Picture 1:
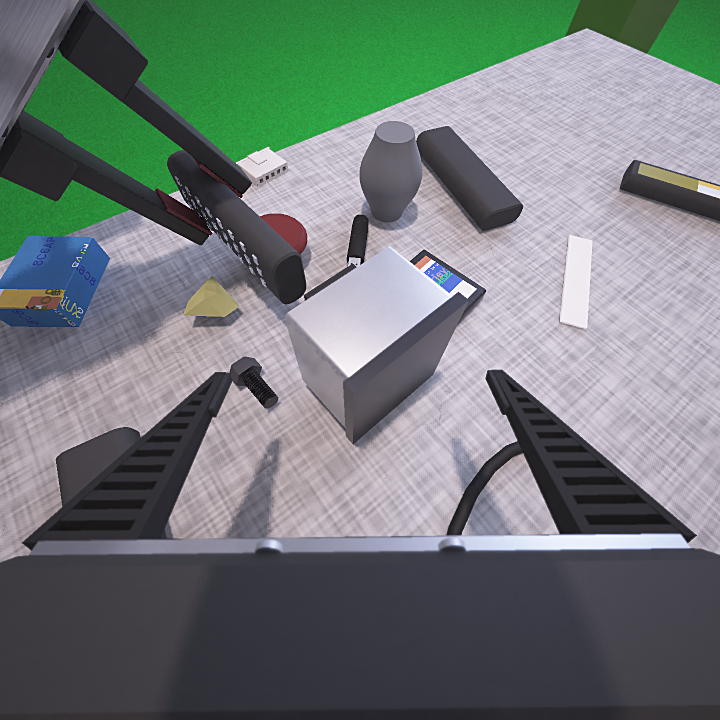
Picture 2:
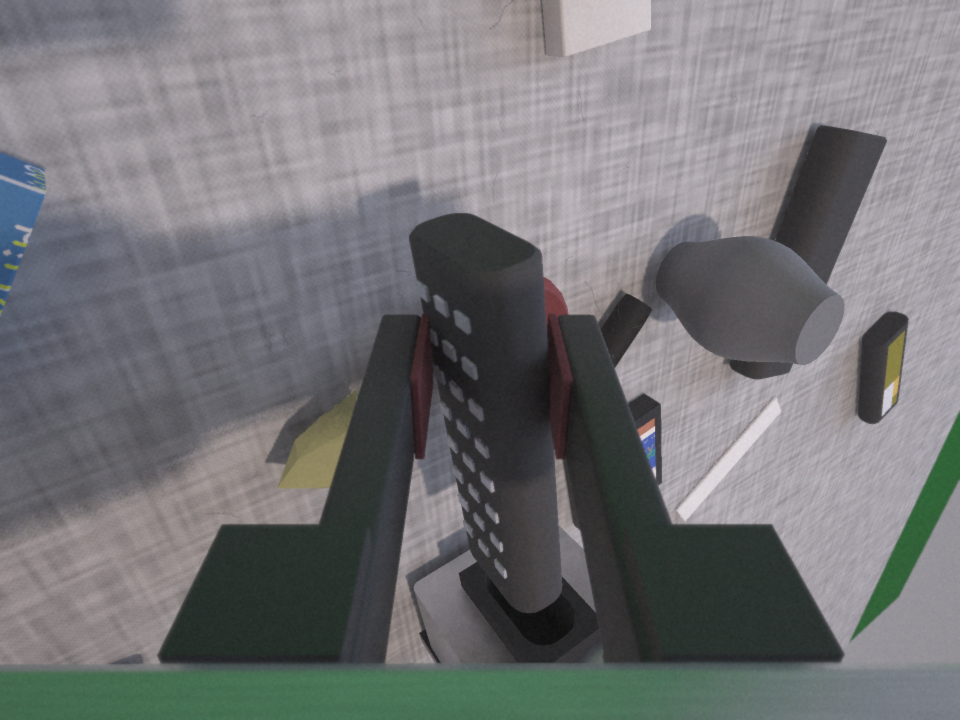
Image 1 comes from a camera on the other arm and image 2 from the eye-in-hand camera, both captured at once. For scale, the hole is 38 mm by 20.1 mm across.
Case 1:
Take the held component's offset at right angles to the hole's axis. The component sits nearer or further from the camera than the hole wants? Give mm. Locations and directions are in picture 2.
Nearer, 6 mm.
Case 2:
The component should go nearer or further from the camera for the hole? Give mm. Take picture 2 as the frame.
Further, 6 mm.
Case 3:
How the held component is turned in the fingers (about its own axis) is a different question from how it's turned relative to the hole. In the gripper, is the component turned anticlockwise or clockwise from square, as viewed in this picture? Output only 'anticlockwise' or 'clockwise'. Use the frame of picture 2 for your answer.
anticlockwise
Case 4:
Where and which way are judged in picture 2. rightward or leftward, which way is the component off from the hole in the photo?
leftward
